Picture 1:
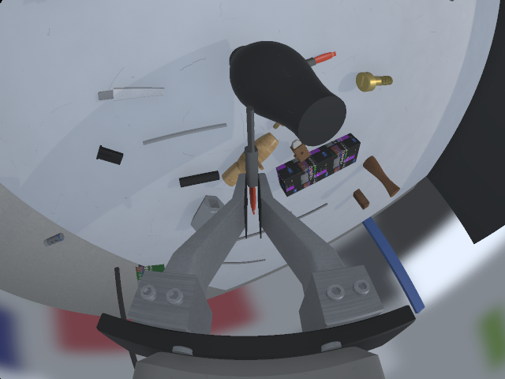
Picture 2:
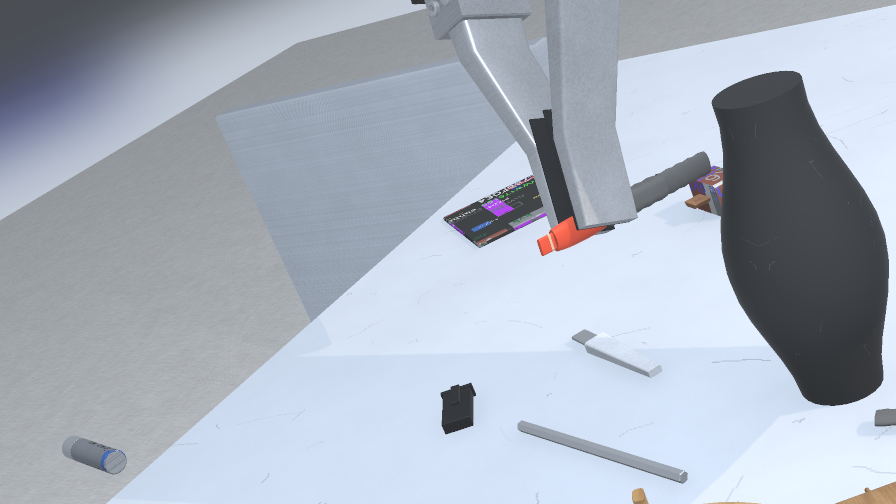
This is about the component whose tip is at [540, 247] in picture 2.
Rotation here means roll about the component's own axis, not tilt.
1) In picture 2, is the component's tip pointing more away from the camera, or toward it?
Toward

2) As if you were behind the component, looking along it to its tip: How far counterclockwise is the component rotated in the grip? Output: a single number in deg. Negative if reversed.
15.2

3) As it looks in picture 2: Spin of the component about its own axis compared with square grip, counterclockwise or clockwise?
Clockwise
